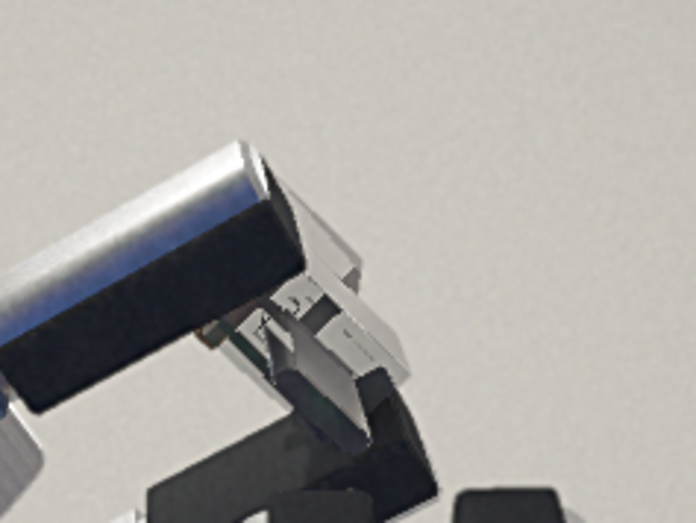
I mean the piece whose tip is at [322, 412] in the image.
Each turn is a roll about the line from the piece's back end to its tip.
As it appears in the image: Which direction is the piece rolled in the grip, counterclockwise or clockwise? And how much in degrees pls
Counterclockwise, 15°
